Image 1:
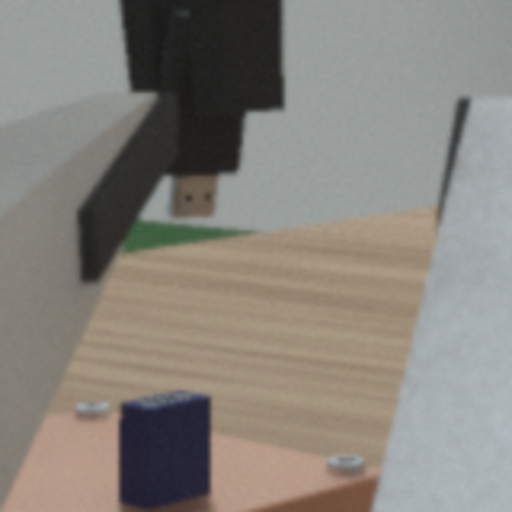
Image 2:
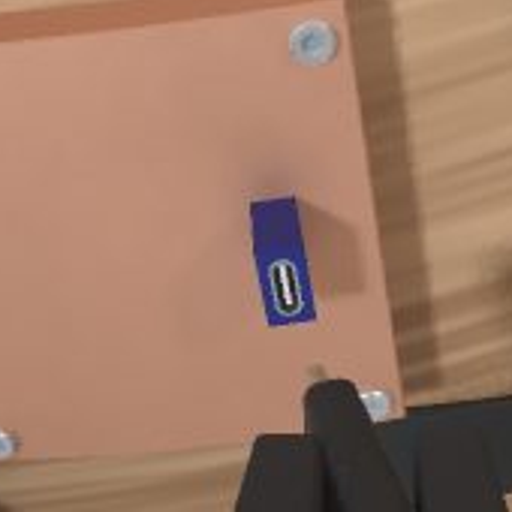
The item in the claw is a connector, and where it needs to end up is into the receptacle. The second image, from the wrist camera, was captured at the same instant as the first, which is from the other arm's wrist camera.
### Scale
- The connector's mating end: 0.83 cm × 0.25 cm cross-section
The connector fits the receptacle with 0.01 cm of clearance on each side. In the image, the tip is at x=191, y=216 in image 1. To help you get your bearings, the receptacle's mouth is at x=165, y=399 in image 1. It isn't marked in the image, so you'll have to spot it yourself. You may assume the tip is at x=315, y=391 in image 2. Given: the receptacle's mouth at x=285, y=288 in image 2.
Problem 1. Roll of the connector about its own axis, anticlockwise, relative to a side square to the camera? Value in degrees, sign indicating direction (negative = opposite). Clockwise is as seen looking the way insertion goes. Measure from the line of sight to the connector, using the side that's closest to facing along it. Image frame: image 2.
-14.2

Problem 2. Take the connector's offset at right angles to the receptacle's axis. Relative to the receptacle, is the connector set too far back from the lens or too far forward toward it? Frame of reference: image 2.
Too far forward toward the lens, 3.1 mm.

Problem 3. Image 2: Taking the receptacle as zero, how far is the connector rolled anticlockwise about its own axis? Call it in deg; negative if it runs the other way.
-6.0

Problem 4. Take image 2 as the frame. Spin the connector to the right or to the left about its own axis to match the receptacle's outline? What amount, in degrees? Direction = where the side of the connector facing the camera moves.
Left, 6.0°

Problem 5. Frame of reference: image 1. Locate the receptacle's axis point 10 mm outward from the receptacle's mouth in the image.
x=166, y=335

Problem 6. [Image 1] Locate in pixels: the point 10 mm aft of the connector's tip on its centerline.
x=198, y=152

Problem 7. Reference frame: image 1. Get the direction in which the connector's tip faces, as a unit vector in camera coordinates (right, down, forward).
[-0.13, 0.98, 0.14]

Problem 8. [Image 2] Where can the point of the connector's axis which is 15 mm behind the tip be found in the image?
x=349, y=472

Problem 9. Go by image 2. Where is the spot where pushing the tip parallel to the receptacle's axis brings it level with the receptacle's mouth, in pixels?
x=296, y=268

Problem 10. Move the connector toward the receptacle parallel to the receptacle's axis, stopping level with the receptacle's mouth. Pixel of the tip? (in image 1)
x=189, y=398
